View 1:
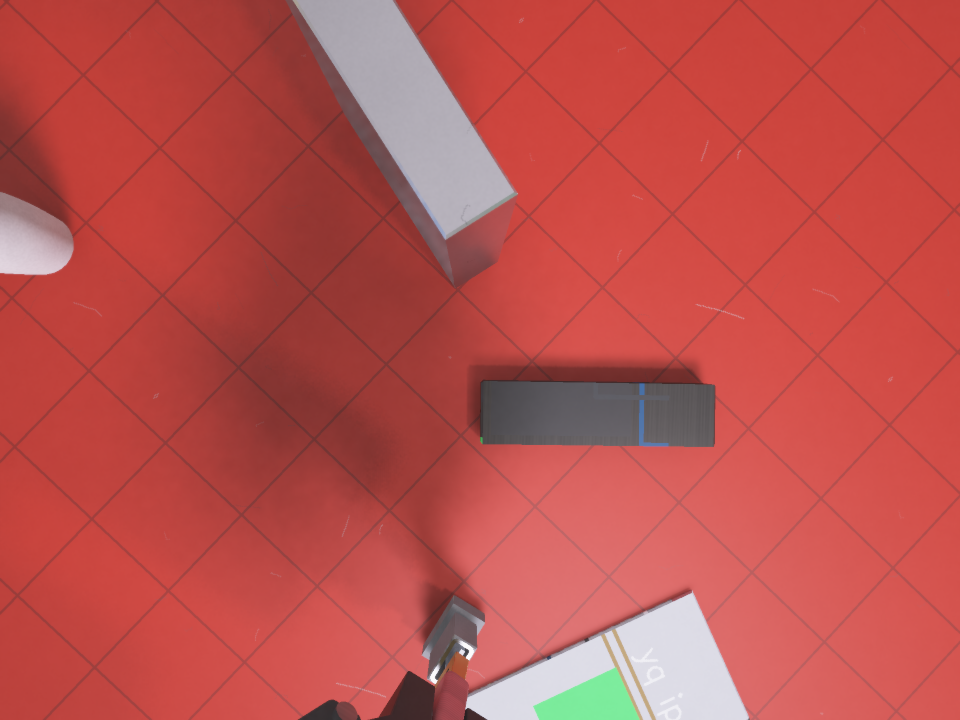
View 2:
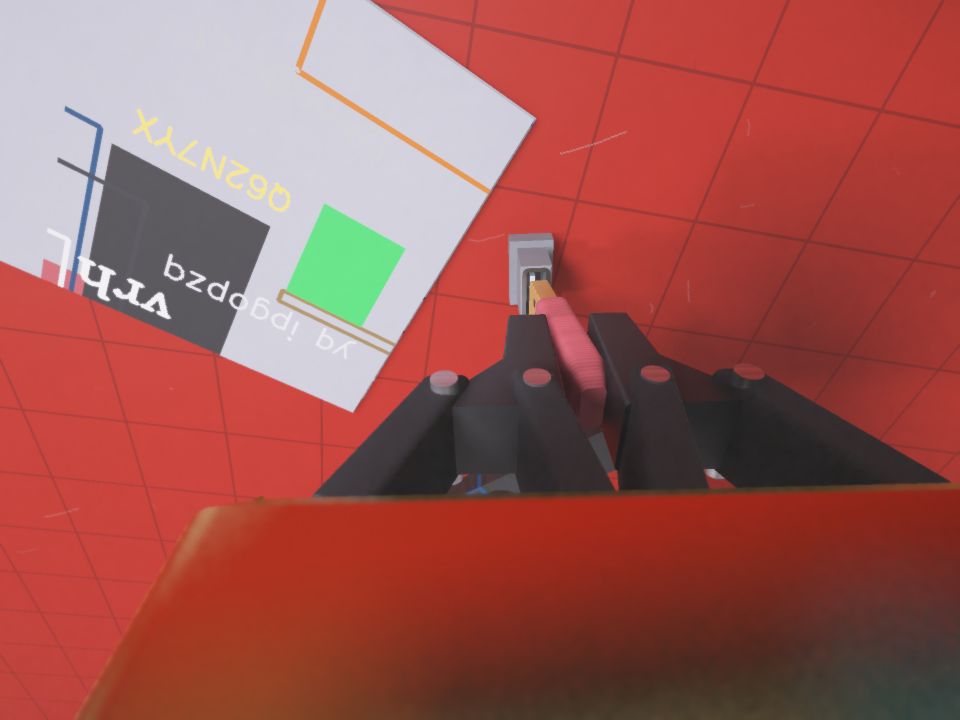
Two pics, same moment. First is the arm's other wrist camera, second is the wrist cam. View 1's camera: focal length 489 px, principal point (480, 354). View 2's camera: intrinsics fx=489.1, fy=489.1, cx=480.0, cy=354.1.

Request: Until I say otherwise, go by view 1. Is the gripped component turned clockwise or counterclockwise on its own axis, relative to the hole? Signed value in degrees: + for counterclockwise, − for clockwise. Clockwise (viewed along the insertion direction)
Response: -1
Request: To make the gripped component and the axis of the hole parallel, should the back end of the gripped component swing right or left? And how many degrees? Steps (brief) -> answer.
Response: Leading end at (451, 672)
10 mm back along its center line: (446, 694)
If it were straight, that would be at (450, 696)
The difference has a component of 4.0 px left
At about 3.73 px/mm, that's 4.0 / 3.73 = 1.1 mm
Its back end leans asin(1.1 / 10) = 6° that way, so its leading end points right
Answer: Right, 6°
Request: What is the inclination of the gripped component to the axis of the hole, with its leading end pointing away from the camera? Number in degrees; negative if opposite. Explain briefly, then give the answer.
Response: If it were straight, the gripped component would be seen about 33° from end-on
It's seen about 30° from end-on
Its back end leans 33 - 30 = 3° closer to the camera, so its leading end points farther from the camera
Answer: +3
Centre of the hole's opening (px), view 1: (452, 664)
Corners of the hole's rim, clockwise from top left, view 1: (455, 641), (470, 650), (448, 686), (433, 678)
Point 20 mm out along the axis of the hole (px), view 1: (449, 713)
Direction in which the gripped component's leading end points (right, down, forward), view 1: [0.08, 0.07, 0.99]
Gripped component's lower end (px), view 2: (537, 301)
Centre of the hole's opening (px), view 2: (535, 294)
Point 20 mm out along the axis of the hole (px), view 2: (545, 333)
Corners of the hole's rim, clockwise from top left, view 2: (526, 272), (546, 271), (544, 314), (526, 315)
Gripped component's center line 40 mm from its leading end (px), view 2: (586, 397)
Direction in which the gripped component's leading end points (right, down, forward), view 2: [-0.13, -0.54, 0.83]
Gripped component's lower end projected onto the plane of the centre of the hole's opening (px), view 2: (535, 294)
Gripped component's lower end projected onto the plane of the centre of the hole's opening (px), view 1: (452, 663)
